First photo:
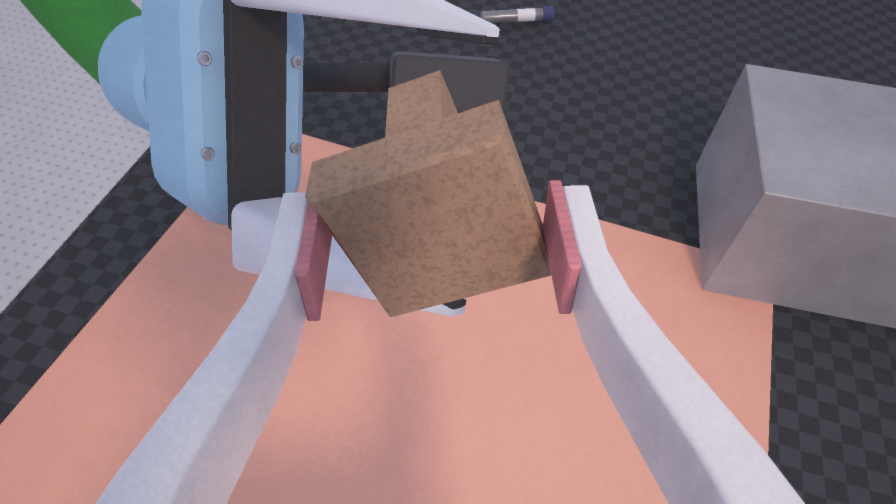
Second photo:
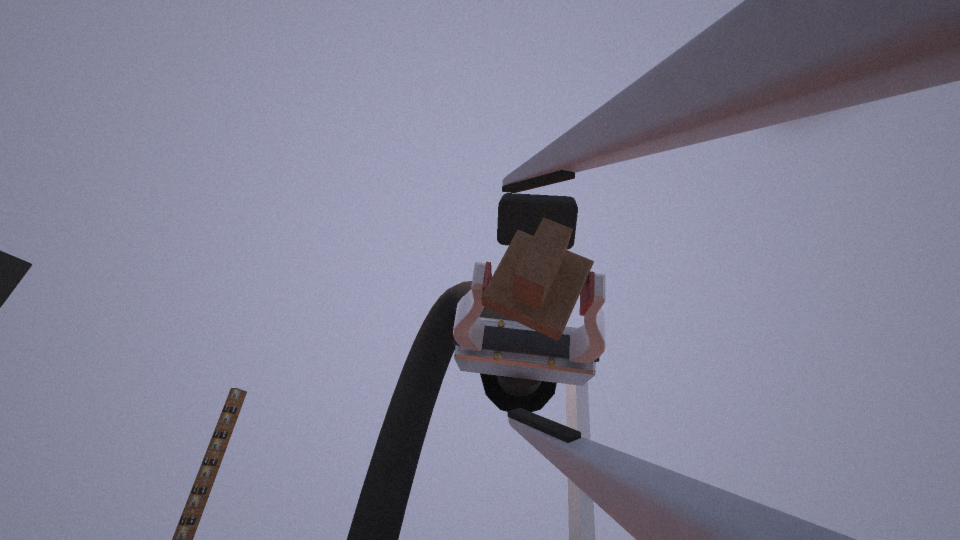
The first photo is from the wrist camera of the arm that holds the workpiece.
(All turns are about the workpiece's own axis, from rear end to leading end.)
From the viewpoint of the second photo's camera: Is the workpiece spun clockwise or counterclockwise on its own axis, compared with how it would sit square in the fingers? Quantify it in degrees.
20° clockwise
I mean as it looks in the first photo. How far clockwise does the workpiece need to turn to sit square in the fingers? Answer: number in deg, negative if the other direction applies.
20
